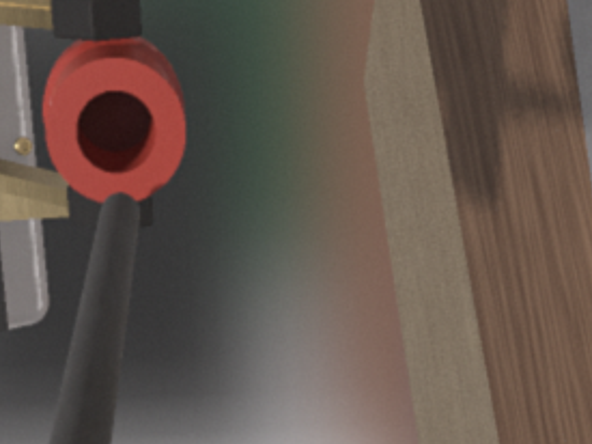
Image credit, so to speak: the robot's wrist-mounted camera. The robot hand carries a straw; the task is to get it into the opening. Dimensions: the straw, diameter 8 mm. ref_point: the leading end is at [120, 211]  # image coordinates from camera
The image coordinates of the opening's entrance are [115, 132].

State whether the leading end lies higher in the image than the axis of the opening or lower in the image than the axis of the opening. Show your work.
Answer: Leading end at [120, 211], opening at [115, 132]
Gap along the axis ≈ 11.9 mm
Pushed straight in, it lands at [119, 201]
Its miss has a component of 69.1 px toward the bottom of the picture
Scale that way ≈ 4.93 px/mm
Offset = 69.1 / 4.93 = 14.0 mm
So: lower

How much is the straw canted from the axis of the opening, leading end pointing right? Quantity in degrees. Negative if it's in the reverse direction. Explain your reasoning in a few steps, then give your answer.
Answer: Leading end at [120, 211]
50 mm back along its center line: [109, 278]
If it were straight, that would be at [125, 265]
The difference has a component of 16.2 px left
At about 5.68 px/mm, that's 16.2 / 5.68 = 2.9 mm
Its back end leans asin(2.9 / 50) = 3° that way, so its leading end points right
So: 3

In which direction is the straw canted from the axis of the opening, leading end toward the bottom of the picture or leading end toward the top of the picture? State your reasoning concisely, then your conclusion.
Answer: Leading end at [120, 211]
50 mm back along its center line: [109, 278]
If it were straight, that would be at [125, 265]
The difference has a component of 12.4 px toward the bottom of the picture
At about 5.7 px/mm, that's 12.4 / 5.7 = 2.2 mm
Its back end leans asin(2.2 / 50) = 3° that way, so its leading end points toward the top of the picture
So: up
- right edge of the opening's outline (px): [155, 131]
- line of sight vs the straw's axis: 13°
